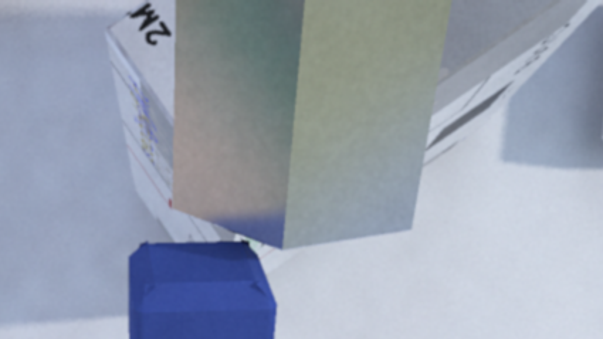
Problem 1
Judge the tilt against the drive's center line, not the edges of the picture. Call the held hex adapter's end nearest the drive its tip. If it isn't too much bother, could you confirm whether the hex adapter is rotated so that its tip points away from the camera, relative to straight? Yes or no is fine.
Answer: Yes

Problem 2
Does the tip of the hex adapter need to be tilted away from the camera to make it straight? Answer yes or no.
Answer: no

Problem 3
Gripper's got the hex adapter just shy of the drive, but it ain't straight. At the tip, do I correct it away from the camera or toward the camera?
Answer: Toward

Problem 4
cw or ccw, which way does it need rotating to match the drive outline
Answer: cw

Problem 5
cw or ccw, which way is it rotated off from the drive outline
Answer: ccw

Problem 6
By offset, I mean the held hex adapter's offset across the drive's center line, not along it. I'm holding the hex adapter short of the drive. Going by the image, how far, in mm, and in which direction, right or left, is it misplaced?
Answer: 8.6 mm, right

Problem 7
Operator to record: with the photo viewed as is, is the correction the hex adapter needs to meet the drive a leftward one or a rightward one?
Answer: Leftward

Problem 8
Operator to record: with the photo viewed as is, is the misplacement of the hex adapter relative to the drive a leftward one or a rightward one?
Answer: Rightward

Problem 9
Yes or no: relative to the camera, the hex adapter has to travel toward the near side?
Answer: Yes
